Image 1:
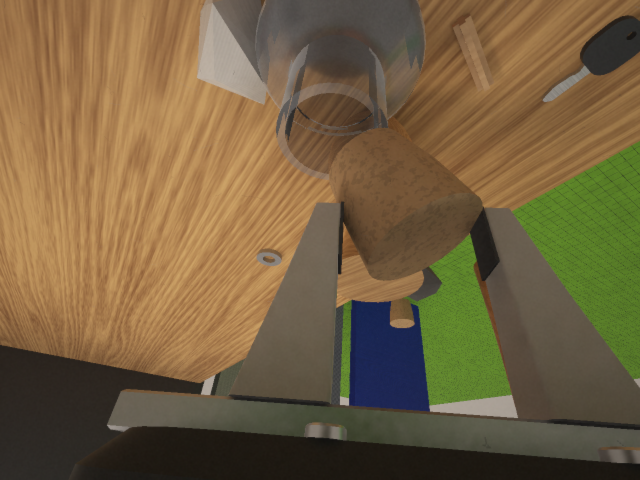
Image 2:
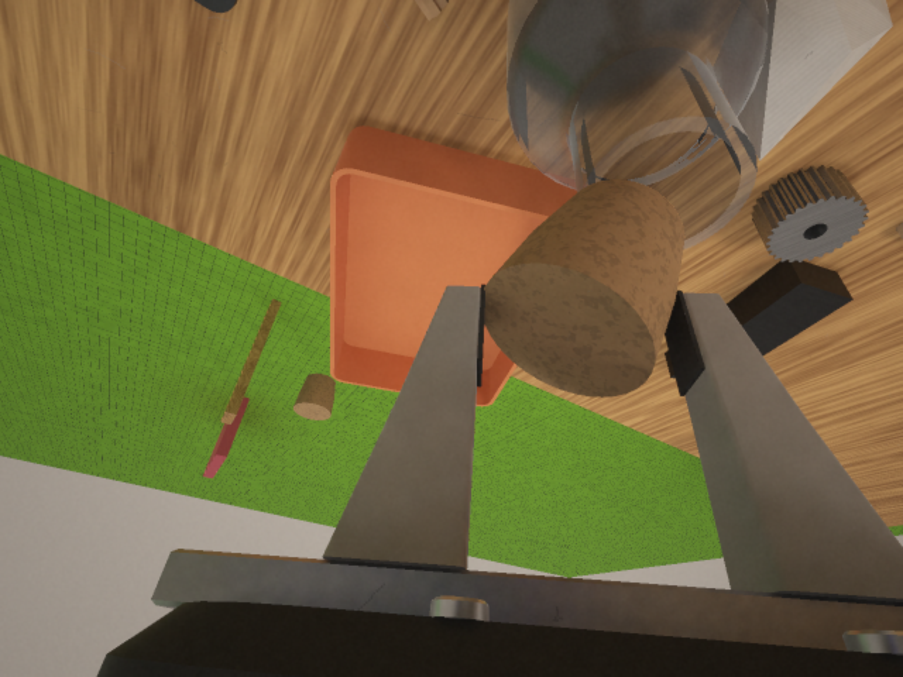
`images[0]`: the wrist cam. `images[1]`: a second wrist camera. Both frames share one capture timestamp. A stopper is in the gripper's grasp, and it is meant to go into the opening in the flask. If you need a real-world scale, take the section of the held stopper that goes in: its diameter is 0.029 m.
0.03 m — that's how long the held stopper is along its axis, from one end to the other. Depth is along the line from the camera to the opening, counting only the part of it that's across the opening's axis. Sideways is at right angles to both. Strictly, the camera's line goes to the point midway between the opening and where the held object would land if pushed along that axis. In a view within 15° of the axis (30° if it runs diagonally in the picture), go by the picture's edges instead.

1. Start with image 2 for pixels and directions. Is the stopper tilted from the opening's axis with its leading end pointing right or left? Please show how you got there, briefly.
Leading end at (619, 235)
20 mm back along its center line: (581, 299)
If it were straight, that would be at (634, 311)
The difference has a component of 47.1 px left
At about 5.91 px/mm, that's 47.1 / 5.91 = 8.0 mm
Its tail end leans asin(8.0 / 20) = 24° that way, so its leading end points right
So: Right
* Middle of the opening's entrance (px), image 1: (331, 138)
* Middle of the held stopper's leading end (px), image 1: (367, 166)
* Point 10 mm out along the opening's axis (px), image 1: (329, 158)
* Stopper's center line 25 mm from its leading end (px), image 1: (413, 227)
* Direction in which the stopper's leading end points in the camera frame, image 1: [-0.39, -0.74, 0.55]
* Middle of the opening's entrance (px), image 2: (663, 197)
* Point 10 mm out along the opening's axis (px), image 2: (672, 227)
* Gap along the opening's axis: 12.8 mm
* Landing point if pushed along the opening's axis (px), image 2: (610, 196)
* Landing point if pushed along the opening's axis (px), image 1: (367, 138)
